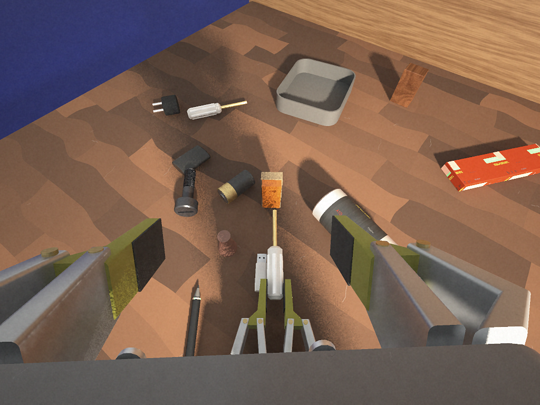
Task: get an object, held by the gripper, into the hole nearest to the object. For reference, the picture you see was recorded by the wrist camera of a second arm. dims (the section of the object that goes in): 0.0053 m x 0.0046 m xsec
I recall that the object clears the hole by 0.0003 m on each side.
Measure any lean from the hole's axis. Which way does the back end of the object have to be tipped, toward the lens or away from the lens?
Toward the lens

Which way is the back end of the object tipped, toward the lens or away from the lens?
Away from the lens

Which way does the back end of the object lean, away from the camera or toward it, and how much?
Away from the camera, 5 degrees.
